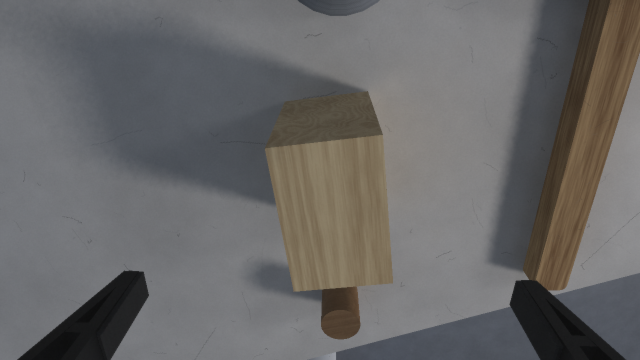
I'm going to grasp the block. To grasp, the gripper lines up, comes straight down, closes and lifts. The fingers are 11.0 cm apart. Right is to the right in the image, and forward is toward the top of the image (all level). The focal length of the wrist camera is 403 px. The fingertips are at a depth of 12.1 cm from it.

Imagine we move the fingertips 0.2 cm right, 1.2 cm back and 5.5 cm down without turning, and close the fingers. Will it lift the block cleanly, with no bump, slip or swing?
Yes.

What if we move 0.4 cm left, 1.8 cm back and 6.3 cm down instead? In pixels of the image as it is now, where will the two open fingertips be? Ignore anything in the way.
(201, 225) and (439, 230)

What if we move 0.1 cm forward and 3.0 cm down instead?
(179, 227) and (479, 233)

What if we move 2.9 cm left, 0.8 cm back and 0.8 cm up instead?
(43, 319) and (414, 329)

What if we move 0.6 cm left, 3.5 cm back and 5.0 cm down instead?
(194, 271) and (437, 276)

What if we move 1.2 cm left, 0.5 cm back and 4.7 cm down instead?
(168, 217) and (434, 222)

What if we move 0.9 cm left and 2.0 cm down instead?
(145, 244) and (461, 251)

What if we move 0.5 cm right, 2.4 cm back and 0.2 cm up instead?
(173, 347) and (515, 356)
